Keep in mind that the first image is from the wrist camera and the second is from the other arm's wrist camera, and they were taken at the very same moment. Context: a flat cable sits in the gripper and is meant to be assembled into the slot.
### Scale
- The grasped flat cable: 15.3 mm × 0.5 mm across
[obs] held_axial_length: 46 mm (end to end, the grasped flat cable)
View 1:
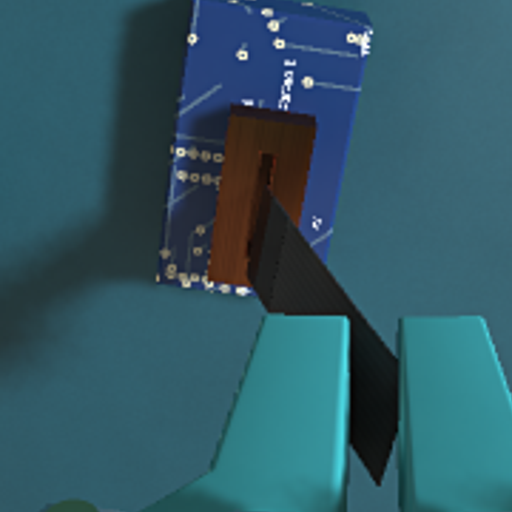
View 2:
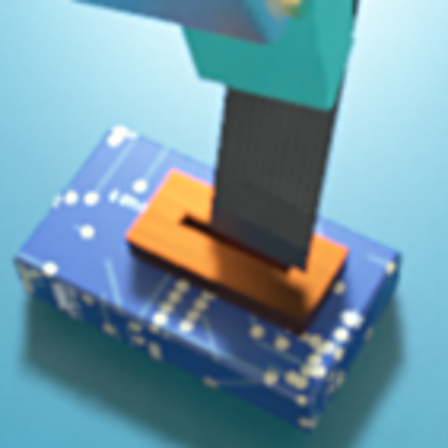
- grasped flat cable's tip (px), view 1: [255, 231]
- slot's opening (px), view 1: [259, 207]
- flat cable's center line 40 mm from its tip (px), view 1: [372, 403]
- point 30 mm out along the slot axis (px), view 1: [262, 322]
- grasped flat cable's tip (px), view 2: [256, 248]
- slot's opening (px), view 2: [236, 242]
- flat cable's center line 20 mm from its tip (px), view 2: [276, 126]
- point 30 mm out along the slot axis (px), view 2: [221, 101]
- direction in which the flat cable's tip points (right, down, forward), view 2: [-0.11, 0.68, 0.73]
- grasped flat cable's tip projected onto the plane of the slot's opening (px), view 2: [256, 253]
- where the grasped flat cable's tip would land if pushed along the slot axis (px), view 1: [255, 227]
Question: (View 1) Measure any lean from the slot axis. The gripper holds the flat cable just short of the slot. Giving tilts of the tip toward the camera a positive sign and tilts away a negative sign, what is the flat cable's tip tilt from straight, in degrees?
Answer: +3°
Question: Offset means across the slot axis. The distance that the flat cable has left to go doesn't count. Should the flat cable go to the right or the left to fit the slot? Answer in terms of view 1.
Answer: It should go to the right.
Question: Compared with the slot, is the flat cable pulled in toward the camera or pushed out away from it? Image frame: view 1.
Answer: Pushed out
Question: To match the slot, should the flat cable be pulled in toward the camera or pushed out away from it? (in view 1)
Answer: Pulled in
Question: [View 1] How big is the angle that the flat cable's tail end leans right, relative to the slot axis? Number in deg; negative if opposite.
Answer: 18
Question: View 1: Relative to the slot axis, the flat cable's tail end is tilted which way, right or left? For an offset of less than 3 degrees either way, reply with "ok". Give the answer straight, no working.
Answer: right
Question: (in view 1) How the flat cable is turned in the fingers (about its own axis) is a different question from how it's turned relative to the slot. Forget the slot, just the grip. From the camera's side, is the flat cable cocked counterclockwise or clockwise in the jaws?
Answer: clockwise
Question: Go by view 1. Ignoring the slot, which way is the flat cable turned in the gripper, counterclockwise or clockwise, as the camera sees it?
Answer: It's turned clockwise in the gripper.
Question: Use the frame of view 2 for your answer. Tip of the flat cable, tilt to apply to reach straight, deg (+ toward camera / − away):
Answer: -15°
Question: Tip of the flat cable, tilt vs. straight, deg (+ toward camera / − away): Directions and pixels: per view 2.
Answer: 15°
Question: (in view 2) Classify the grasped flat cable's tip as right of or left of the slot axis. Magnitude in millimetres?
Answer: right, 2.6 mm
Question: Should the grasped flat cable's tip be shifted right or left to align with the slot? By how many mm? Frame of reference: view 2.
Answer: left, 2.6 mm
